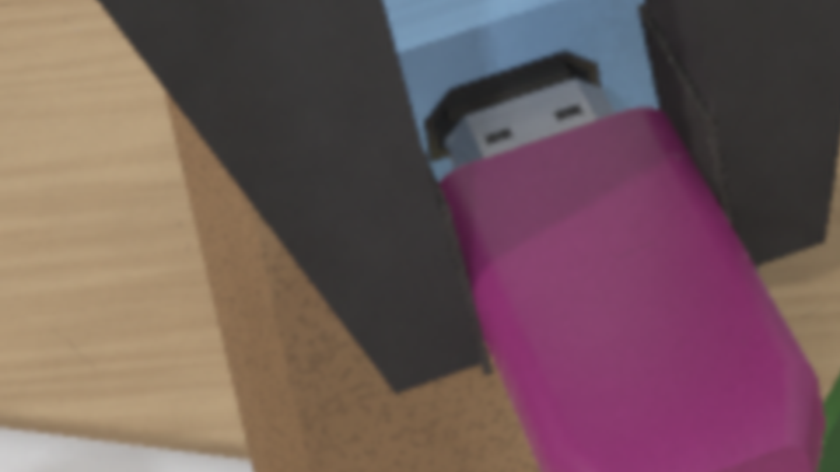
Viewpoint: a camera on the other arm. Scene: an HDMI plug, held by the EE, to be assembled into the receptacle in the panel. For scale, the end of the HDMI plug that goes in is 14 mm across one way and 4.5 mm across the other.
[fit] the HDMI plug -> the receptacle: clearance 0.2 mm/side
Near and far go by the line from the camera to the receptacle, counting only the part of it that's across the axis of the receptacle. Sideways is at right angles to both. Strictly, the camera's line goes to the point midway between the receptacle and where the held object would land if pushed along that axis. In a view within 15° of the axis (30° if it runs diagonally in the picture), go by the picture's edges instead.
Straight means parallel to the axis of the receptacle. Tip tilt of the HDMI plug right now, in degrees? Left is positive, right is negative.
-7°
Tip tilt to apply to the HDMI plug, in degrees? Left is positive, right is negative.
+7°
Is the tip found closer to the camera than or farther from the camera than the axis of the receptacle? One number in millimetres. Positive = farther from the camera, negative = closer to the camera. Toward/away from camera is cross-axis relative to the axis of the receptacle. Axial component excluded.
0.1
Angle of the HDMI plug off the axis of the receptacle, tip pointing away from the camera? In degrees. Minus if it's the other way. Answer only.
-1
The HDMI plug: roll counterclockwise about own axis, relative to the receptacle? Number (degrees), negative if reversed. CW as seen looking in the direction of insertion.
4
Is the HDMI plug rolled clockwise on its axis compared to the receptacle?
No
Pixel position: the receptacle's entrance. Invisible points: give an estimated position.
(512, 101)
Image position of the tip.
(524, 116)
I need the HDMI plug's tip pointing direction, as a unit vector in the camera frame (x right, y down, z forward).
[-0.30, -0.48, 0.82]
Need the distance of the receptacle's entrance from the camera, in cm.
22.7 cm
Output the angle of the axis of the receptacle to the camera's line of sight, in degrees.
37
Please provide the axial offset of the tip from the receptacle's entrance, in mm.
2.6
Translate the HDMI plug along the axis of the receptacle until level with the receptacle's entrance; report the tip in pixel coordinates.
(513, 102)
